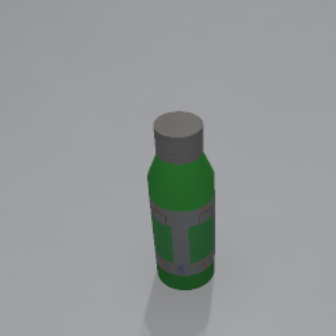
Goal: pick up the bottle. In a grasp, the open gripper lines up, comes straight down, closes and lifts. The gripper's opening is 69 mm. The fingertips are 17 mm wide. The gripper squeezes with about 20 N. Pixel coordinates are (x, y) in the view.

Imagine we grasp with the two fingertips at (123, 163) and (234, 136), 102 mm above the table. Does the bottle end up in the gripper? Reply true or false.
true
